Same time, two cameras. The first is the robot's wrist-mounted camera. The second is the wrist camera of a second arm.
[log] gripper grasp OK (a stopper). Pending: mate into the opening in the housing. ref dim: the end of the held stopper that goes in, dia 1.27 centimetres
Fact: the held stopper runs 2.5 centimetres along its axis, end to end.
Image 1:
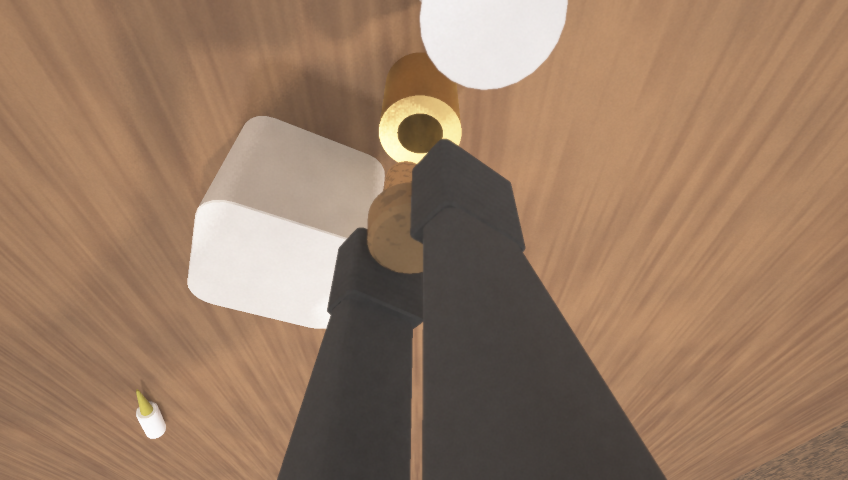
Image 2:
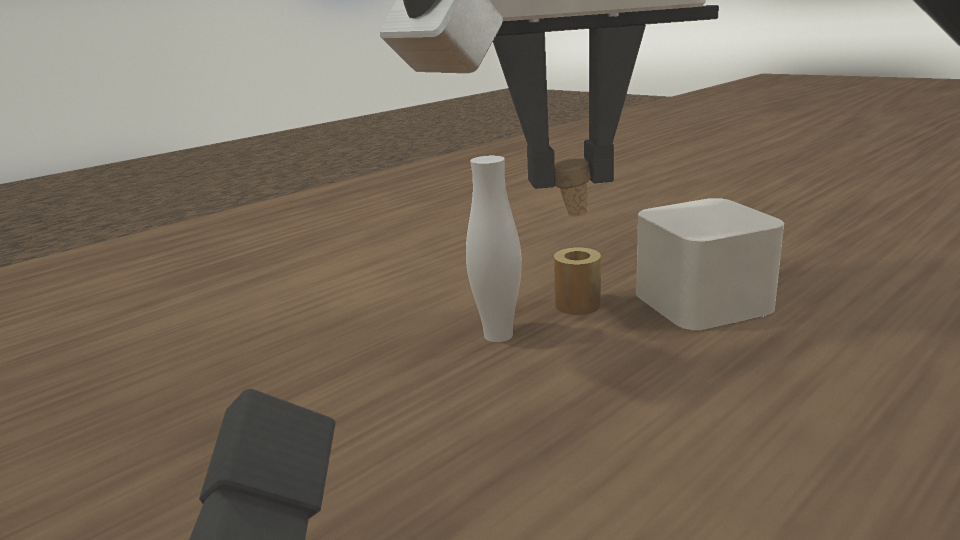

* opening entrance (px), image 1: (420, 134)
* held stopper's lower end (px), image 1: (405, 178)
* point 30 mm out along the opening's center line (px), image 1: (418, 204)
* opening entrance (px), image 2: (577, 255)
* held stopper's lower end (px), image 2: (578, 212)
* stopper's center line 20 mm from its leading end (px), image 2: (570, 173)
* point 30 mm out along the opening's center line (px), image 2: (576, 198)
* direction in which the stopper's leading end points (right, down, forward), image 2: [0.23, 0.89, 0.39]
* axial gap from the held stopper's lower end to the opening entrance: 24.1 mm
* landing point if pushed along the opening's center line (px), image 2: (578, 258)
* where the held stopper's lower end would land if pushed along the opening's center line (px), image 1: (408, 125)
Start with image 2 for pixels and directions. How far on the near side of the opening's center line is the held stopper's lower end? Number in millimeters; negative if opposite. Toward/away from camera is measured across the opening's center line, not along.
4.2
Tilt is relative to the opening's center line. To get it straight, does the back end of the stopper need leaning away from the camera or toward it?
Away from the camera
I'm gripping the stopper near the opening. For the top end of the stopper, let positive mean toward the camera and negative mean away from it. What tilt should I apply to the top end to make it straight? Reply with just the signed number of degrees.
-3
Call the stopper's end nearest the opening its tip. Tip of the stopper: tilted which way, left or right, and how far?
9° to the right
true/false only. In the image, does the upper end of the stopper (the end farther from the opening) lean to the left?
true
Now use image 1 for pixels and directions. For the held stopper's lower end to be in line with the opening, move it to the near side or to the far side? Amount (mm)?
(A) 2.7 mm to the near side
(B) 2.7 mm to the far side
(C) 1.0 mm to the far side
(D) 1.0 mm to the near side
B
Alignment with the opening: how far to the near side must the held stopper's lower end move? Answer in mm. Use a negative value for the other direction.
-2.7
